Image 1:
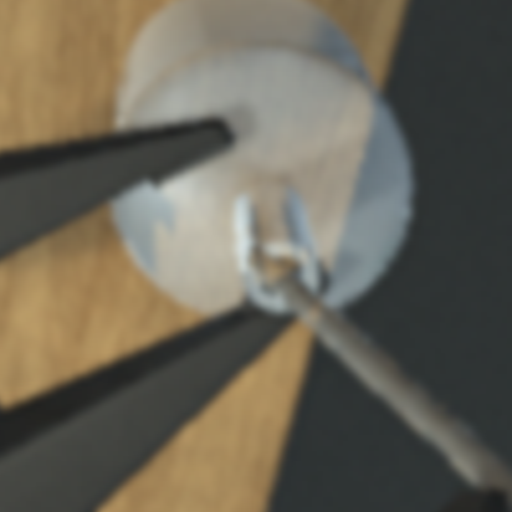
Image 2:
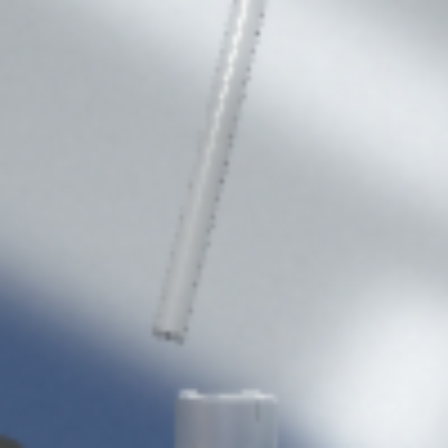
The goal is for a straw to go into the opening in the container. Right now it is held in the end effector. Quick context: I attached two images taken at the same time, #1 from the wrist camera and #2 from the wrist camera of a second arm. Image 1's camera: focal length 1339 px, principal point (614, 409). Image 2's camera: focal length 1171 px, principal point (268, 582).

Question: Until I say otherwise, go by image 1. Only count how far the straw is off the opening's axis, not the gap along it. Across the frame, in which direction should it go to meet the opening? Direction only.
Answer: right
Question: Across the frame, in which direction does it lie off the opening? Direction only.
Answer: left
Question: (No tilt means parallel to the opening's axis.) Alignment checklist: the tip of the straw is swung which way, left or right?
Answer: left
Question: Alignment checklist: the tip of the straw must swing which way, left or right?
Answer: right
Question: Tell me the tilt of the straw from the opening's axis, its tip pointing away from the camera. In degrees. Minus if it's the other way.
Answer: -5
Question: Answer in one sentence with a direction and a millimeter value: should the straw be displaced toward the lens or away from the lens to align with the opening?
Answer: It should be displaced 6.5 mm away from the lens.
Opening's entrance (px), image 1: (282, 276)
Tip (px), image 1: (256, 257)
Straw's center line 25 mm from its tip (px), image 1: (326, 321)
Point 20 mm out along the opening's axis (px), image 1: (291, 325)
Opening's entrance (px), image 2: (227, 394)
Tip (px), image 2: (168, 336)
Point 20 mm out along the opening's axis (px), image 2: (230, 226)
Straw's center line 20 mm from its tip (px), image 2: (206, 179)
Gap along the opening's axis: 6.9 mm
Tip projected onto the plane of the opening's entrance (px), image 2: (167, 393)
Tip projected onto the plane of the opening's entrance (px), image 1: (253, 241)
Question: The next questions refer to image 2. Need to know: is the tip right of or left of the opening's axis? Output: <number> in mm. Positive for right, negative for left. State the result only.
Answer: -7.4
